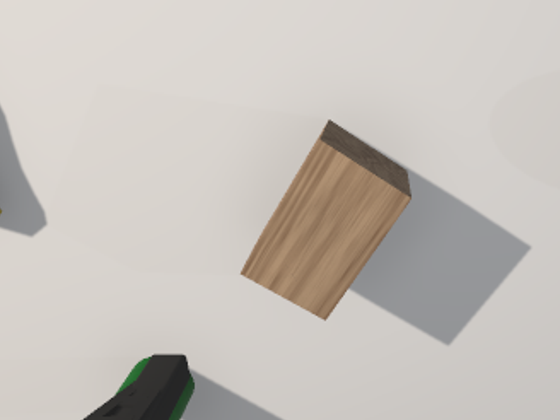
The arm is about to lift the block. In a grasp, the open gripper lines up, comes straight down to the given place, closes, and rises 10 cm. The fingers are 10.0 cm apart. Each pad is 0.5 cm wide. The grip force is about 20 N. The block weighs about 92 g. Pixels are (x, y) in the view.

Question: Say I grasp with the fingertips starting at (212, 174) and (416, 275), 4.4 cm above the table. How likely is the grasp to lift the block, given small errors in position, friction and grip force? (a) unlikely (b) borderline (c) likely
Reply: b
